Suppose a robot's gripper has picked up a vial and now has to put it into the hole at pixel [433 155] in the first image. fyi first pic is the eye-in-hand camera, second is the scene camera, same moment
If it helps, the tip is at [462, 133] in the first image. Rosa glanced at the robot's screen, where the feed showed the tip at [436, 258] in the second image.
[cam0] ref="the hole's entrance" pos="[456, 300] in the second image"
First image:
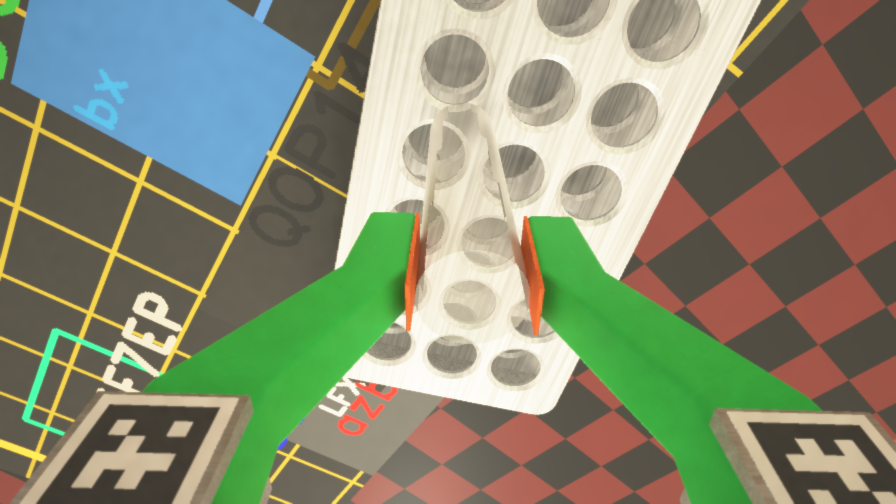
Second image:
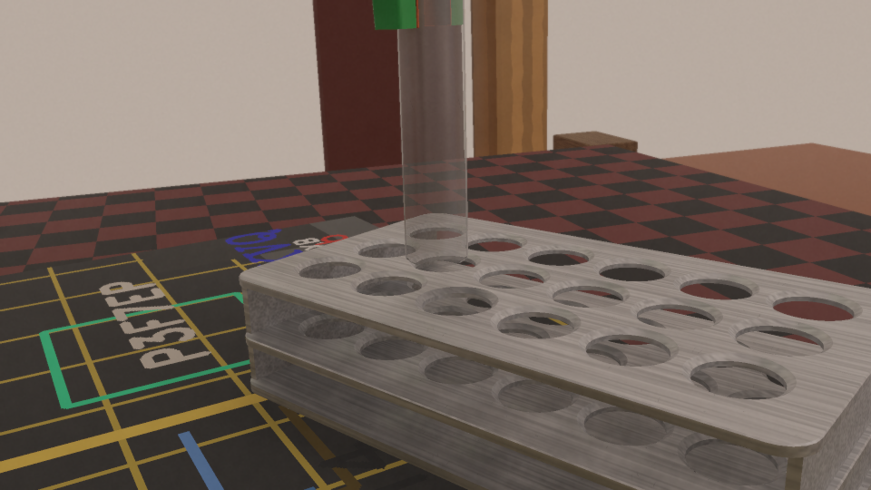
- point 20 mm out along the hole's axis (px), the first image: [430, 178]
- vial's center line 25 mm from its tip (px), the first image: [463, 161]
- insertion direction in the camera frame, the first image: [0.02, -0.51, 0.86]
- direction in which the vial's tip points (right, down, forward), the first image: [0.00, -0.52, 0.86]
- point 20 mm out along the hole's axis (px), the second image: [455, 239]
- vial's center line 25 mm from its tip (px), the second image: [435, 183]
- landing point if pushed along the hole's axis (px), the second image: [437, 286]
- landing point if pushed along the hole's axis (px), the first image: [461, 124]
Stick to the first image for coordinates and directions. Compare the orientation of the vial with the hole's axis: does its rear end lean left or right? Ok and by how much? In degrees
1° right
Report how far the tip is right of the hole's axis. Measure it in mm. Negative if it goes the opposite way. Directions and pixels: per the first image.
9.1
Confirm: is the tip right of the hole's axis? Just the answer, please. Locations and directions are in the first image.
yes
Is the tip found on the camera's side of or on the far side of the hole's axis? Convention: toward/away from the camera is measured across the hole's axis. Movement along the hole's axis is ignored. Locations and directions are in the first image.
camera's side
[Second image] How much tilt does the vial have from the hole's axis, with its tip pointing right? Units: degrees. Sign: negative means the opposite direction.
0
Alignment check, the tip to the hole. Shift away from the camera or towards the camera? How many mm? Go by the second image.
13.9 mm towards
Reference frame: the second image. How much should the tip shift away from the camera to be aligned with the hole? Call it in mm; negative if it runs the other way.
-13.9
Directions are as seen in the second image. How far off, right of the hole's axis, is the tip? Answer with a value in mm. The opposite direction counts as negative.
-6.0
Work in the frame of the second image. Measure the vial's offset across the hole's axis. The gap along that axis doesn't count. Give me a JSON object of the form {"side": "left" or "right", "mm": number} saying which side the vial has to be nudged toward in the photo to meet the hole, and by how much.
{"side": "right", "mm": 6.0}
